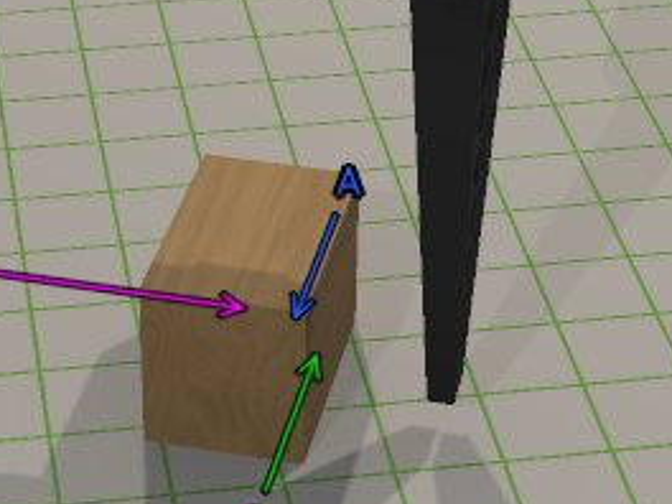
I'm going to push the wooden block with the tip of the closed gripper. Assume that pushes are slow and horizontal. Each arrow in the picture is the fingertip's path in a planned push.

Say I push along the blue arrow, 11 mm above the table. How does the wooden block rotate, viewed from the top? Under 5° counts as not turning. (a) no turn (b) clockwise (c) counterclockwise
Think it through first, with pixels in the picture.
The push goes from [335, 214] to [295, 317].
In the picture, it goes mostly down.
The center of mass is at [253, 305]. Projected to the push's height, it's at [253, 326].
The push's line passes right of the center of mass.
Pushing down, right of the center of mass, turns it clockwise.
Answer: b
